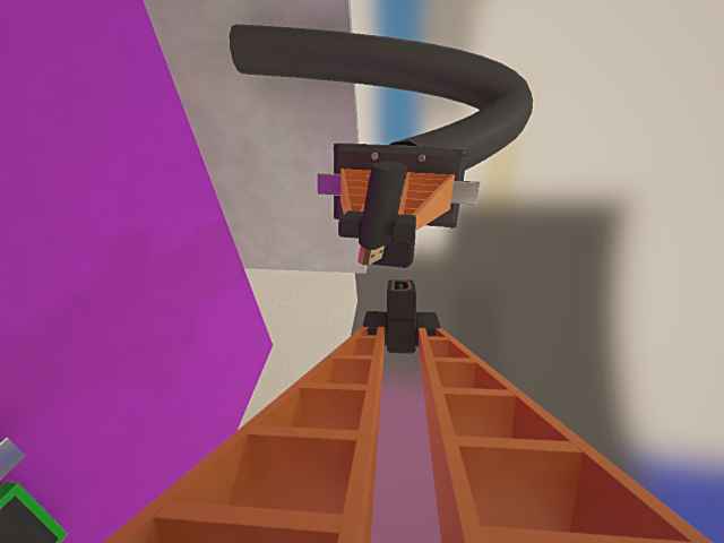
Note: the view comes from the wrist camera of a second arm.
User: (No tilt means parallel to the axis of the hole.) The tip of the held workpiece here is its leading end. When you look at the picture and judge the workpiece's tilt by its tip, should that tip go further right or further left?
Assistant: The tip should go further right.

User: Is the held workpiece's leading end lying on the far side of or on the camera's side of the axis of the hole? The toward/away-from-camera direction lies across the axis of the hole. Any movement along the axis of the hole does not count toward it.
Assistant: Far side

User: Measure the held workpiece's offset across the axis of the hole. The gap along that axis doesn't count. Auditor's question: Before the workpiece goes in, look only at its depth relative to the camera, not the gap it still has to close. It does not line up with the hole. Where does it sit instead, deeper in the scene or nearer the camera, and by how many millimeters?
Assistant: Deeper in the scene, 22 mm

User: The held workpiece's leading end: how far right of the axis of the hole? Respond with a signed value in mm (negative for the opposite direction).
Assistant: -12

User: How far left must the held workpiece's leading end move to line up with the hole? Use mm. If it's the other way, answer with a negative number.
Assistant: -12

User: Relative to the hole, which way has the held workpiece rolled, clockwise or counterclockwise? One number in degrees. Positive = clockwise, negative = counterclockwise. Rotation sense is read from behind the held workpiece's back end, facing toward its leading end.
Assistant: +32

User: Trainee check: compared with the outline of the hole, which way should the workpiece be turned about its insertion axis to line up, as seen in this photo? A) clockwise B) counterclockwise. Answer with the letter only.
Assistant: B

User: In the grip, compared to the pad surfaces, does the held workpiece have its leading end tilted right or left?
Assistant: Left

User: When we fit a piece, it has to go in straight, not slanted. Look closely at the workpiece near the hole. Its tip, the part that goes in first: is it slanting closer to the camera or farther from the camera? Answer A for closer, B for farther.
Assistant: B

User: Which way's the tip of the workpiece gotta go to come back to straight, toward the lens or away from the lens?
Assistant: Toward
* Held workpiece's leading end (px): [371, 259]
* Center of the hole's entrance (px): [401, 285]
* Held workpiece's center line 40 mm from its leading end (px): [388, 171]
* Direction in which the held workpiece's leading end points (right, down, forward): [-0.16, 0.81, 0.56]
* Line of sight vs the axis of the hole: 77 deg
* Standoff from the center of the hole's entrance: 6 mm
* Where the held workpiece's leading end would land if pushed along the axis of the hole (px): [371, 273]
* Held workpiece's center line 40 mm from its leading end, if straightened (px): [369, 166]
